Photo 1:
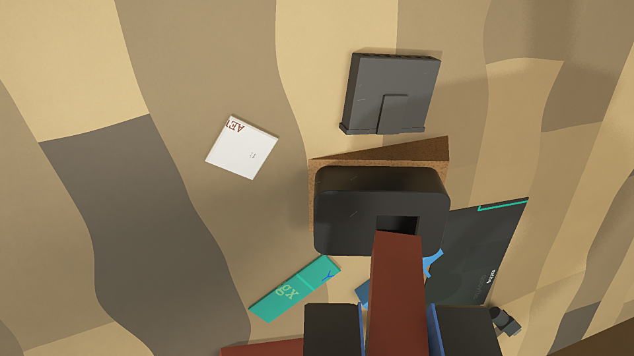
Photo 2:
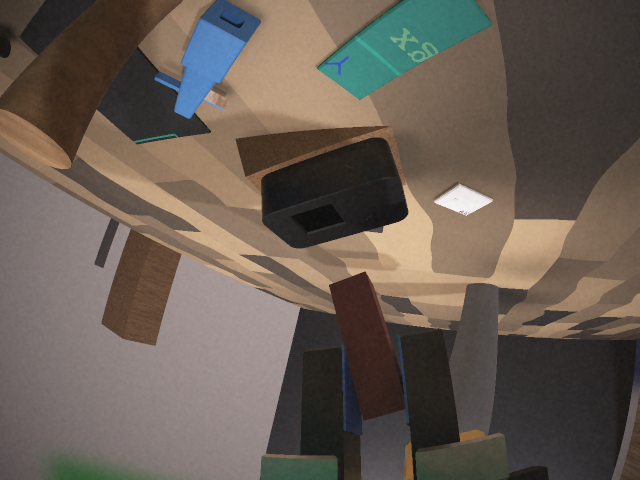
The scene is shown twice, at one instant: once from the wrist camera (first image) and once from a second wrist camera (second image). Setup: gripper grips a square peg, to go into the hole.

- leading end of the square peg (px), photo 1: (394, 248)
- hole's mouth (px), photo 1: (396, 232)
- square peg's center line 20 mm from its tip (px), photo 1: (394, 305)
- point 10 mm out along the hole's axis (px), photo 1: (400, 251)
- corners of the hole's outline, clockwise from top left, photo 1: (378, 216), (418, 217), (412, 247), (375, 246)
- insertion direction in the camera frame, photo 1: [0.03, -0.53, 0.85]
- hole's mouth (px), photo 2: (318, 220)
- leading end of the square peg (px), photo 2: (352, 285)
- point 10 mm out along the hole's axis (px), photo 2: (322, 245)
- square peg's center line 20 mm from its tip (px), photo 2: (367, 337)
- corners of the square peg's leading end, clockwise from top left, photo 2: (328, 284), (365, 271), (373, 285), (340, 297)
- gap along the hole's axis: 22 mm
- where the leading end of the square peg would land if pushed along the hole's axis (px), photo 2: (342, 230)
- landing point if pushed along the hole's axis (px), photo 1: (385, 205)

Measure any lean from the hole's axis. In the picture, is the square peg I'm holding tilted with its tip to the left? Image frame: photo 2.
Yes

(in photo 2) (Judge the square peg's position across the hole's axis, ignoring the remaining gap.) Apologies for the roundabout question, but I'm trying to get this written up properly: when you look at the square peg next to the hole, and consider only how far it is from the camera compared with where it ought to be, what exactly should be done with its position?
Move it closer to the camera

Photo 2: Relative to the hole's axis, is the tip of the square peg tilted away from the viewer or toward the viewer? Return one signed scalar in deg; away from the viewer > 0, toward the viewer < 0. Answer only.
+8

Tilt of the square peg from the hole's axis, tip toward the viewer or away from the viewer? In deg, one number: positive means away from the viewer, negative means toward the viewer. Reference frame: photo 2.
+8

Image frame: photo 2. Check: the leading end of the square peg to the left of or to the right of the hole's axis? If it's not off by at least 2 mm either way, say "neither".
right

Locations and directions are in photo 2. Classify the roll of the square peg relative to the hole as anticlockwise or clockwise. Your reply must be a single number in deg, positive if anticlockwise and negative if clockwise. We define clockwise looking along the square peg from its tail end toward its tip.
-1

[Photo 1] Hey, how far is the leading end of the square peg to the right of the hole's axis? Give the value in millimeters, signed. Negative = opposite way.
-2
